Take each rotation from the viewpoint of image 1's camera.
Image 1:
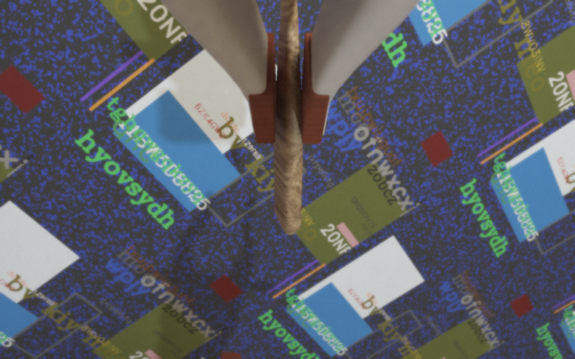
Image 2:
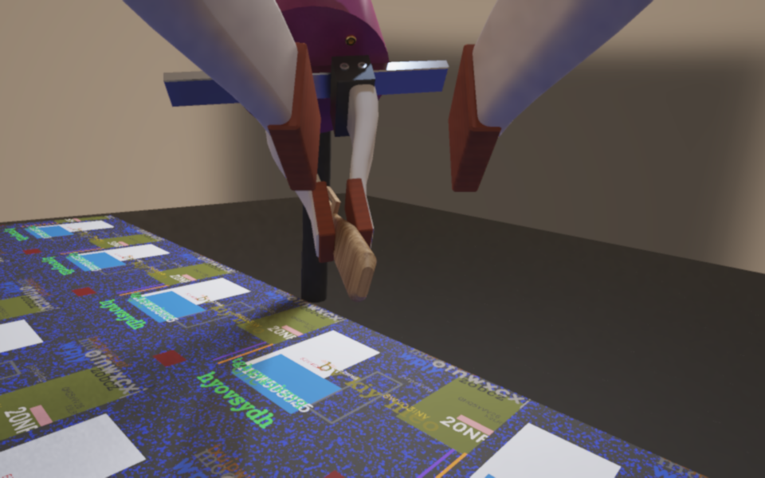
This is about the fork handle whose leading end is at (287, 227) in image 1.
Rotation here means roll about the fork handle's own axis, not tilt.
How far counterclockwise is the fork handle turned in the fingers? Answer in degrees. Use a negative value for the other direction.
+19
